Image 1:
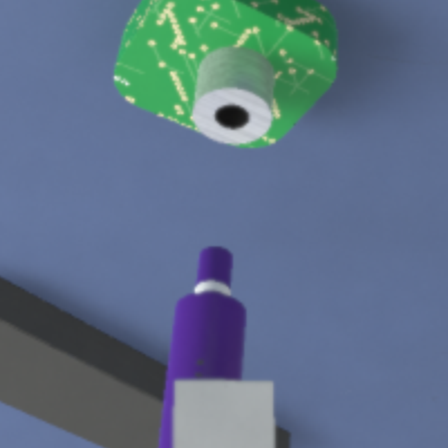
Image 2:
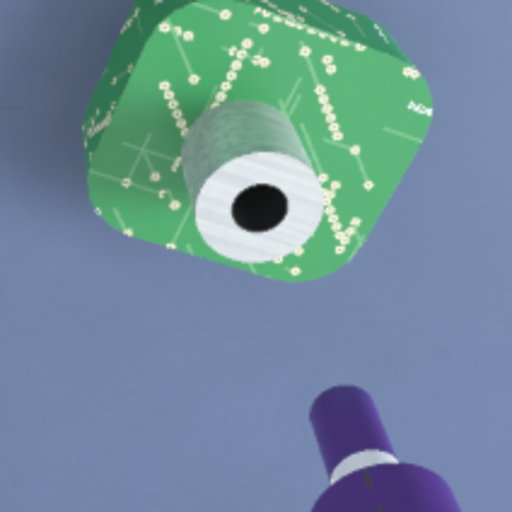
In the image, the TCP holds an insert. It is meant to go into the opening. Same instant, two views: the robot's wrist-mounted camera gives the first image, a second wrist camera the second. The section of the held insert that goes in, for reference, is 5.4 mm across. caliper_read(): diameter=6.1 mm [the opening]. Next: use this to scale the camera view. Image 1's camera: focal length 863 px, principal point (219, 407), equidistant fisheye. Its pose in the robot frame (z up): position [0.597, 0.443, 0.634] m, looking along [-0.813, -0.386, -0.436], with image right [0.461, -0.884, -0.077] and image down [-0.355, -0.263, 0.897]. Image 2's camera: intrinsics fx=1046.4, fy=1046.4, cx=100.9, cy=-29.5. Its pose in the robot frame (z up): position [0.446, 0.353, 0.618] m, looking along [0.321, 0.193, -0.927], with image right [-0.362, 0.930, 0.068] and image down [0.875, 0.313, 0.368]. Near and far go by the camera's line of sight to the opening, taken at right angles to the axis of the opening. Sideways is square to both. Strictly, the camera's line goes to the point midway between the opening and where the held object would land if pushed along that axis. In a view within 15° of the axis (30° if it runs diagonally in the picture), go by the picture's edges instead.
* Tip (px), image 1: (216, 255)
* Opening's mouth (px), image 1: (232, 117)
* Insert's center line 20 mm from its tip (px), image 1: (205, 367)
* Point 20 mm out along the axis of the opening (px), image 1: (223, 203)
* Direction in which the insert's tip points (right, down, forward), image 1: [0.08, -0.90, 0.44]
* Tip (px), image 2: (341, 409)
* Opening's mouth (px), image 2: (259, 208)
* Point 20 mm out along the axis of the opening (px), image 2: (306, 337)
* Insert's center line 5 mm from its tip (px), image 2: (359, 459)
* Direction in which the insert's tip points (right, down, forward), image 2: [-0.07, -0.37, 0.93]
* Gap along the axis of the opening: 2.98 cm
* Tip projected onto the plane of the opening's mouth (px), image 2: (263, 198)
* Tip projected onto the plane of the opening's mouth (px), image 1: (229, 121)
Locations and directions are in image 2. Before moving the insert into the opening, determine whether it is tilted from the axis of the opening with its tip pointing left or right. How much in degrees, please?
0.0 deg
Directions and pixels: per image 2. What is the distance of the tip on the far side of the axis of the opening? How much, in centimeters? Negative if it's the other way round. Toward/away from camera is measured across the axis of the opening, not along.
-0.10
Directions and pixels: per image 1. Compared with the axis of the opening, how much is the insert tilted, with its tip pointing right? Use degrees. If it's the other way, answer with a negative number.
0.0
